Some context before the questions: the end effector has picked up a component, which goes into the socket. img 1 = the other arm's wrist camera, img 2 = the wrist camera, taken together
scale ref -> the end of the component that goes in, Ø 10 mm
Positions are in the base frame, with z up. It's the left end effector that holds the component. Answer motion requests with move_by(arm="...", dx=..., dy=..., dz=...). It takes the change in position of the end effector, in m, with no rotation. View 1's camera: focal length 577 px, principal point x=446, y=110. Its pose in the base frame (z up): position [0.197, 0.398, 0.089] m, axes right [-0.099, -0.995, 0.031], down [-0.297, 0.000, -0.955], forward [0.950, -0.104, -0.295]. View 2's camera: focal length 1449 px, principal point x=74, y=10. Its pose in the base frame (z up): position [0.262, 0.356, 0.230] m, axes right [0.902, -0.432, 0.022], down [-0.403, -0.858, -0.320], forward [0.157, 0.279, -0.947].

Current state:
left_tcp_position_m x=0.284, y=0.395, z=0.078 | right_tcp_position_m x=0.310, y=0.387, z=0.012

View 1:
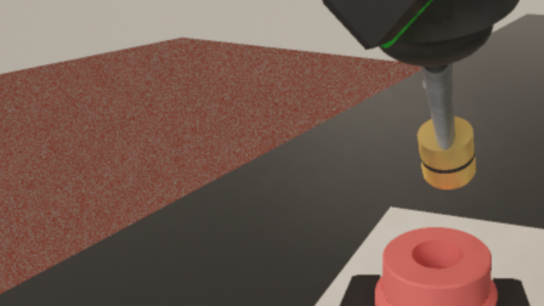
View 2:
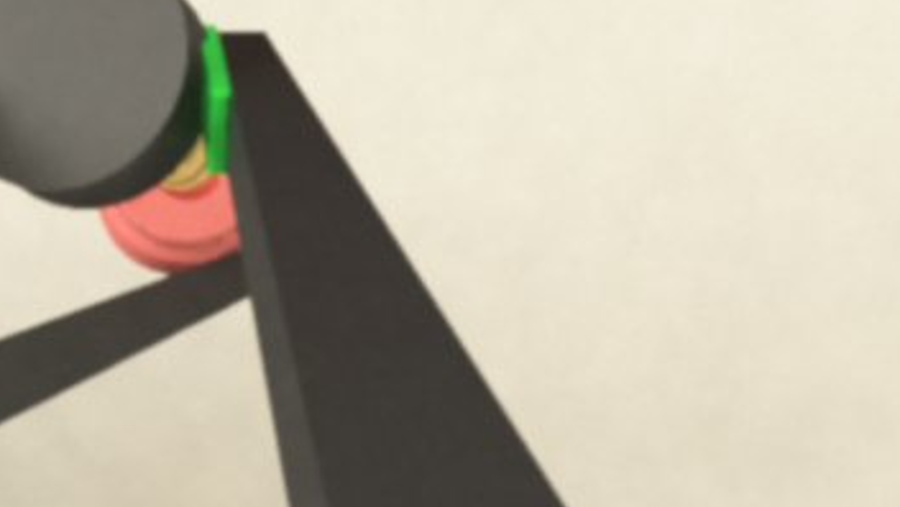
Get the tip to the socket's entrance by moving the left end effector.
move_by(arm="left", dx=0.004, dy=0.001, dz=-0.020)
